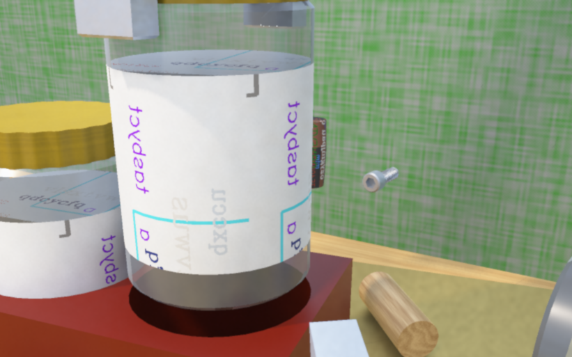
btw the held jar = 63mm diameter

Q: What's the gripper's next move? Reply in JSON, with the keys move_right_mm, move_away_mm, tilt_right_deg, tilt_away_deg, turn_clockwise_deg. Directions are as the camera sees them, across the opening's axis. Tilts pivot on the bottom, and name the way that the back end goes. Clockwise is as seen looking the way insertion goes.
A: {"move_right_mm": 0.0, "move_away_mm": 0.0, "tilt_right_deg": 0, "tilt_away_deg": 1, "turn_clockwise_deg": 0}
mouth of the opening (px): (221, 288)
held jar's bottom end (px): (220, 267)
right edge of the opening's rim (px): (309, 284)
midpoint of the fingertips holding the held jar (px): (208, 31)
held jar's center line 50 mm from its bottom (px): (214, 127)
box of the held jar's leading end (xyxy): [135, 234, 303, 310]
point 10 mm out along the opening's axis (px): (220, 263)
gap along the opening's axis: 8.4 mm
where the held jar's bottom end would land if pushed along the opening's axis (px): (221, 288)
